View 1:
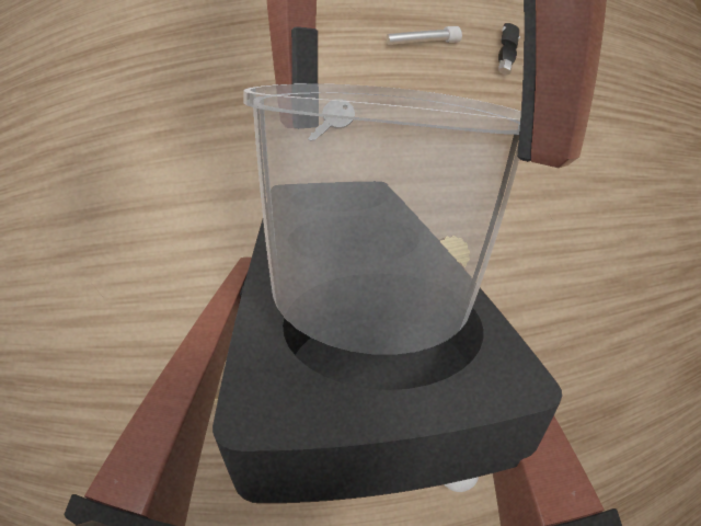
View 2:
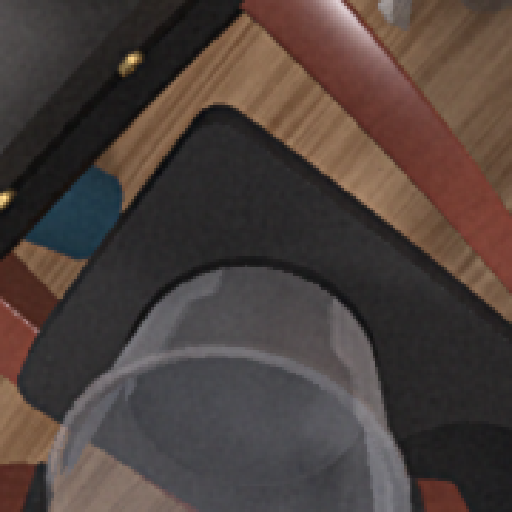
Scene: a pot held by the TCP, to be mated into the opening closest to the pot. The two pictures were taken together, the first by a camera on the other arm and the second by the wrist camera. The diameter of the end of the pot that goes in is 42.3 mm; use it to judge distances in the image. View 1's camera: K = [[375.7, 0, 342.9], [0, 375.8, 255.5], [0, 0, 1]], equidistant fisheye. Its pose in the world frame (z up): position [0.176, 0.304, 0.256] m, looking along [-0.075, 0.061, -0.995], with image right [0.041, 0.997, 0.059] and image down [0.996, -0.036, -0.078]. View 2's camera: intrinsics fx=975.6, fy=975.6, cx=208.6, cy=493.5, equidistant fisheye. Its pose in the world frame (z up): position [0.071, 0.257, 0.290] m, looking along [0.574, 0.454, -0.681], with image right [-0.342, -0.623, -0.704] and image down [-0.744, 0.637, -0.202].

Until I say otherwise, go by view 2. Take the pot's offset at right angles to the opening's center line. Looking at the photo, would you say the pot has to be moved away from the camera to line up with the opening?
Yes
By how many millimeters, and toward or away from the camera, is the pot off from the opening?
3.8 mm toward the camera.
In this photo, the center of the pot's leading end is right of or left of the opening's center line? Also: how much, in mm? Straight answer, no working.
Right, 0.4 mm
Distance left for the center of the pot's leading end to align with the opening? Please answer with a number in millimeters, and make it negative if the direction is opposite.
0.4
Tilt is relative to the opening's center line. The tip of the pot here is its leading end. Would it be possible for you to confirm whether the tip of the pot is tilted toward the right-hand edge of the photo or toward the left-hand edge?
It is tilted toward the right-hand edge.
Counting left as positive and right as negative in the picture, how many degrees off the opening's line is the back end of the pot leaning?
5°
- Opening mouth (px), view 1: [383, 319]
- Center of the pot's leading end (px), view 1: [373, 285]
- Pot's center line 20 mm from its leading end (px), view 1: [382, 195]
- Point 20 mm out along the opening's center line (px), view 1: [387, 238]
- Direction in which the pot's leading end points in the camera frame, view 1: [-0.05, 0.88, 0.48]
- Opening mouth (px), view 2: [250, 376]
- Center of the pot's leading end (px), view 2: [252, 384]
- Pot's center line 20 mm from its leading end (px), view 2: [239, 443]
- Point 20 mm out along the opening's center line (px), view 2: [250, 432]
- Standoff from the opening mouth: 10.2 mm
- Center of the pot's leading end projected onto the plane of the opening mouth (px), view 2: [252, 357]
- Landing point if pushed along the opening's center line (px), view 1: [371, 325]
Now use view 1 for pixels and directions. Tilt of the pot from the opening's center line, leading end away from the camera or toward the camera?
Away
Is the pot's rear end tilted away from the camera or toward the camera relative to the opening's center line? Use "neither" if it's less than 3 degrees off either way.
Toward
